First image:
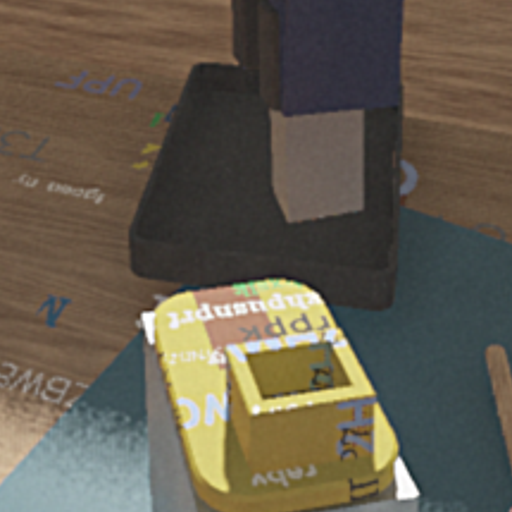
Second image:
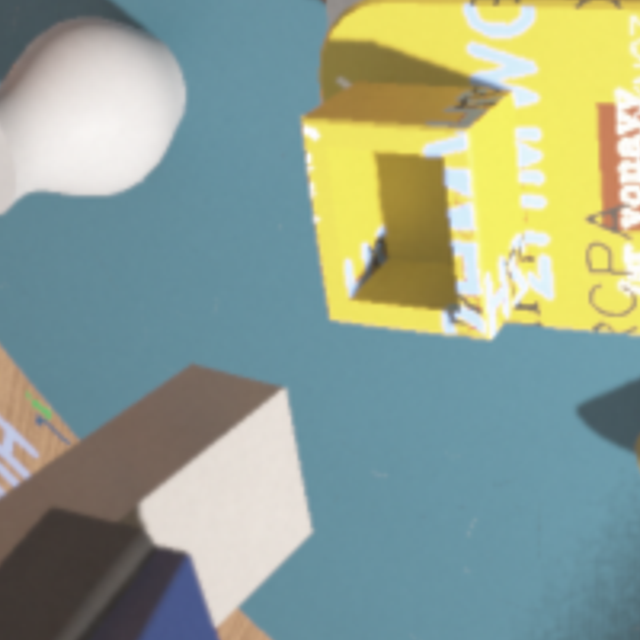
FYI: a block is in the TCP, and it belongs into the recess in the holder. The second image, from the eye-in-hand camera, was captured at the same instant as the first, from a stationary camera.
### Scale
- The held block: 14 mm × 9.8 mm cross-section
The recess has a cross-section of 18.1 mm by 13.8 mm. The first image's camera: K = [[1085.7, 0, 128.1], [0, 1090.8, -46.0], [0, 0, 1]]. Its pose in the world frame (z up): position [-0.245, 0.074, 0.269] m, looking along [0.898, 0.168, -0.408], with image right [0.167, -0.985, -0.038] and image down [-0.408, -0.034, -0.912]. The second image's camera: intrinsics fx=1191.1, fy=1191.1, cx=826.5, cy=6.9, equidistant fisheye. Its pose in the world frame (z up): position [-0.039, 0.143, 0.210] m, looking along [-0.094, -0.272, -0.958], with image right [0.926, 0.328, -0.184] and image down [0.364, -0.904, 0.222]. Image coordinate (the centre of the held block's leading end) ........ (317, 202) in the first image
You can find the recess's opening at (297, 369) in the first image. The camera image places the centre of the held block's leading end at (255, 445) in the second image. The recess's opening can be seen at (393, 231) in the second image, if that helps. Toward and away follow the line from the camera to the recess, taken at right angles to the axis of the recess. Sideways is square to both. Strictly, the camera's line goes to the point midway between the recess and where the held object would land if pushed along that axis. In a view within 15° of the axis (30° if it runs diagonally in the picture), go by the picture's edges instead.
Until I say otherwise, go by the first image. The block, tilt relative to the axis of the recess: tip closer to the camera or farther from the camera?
Farther

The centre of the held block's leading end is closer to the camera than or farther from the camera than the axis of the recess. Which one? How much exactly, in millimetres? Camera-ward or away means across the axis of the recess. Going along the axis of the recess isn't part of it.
Farther, 3.1 mm

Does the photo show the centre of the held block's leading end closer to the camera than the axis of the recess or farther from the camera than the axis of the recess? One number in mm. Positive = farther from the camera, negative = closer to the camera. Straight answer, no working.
3.1

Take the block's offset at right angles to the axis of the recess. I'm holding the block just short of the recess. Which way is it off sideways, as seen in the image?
Right.

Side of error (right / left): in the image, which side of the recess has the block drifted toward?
Right
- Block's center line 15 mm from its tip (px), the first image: (316, 134)
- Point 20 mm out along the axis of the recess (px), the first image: (296, 280)
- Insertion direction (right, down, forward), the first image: [0.05, 0.95, 0.31]
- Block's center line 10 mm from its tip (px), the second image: (185, 504)
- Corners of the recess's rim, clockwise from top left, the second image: (326, 147), (444, 156), (461, 313), (347, 300)
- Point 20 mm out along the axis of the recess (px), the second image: (307, 315)
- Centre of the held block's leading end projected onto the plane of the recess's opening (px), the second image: (412, 272)
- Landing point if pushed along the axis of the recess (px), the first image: (317, 359)
